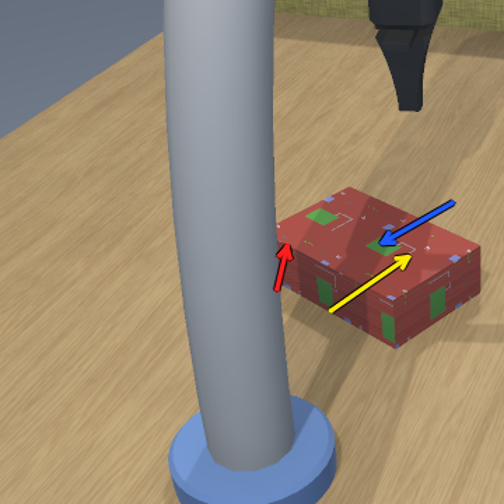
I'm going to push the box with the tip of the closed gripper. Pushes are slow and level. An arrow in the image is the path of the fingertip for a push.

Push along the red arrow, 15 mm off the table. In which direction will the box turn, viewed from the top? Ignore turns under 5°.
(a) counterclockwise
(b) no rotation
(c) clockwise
c

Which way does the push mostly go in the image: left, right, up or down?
up

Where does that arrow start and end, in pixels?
From (276, 289) to (287, 246)
